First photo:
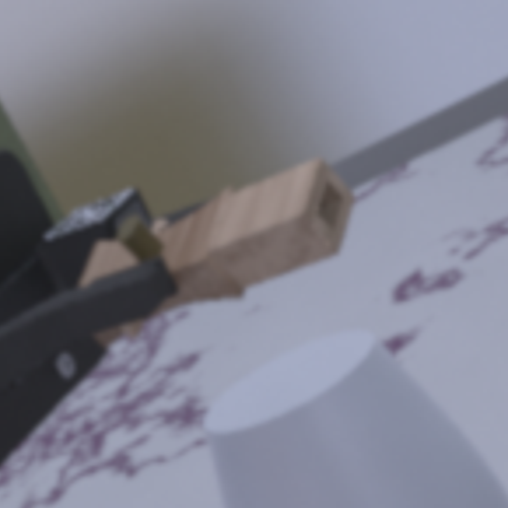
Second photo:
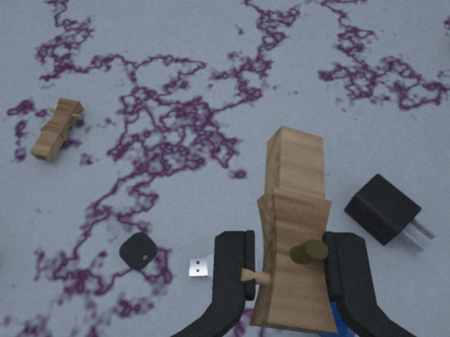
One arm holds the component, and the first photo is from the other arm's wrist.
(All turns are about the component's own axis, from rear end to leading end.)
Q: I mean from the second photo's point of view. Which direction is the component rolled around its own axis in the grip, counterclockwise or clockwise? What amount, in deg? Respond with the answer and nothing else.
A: clockwise, 20.7°
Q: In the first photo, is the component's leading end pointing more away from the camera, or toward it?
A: toward
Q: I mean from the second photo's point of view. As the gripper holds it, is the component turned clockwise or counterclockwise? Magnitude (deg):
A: clockwise, 20.7°
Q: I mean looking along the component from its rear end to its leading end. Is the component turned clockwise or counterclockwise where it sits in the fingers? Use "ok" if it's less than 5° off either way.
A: clockwise
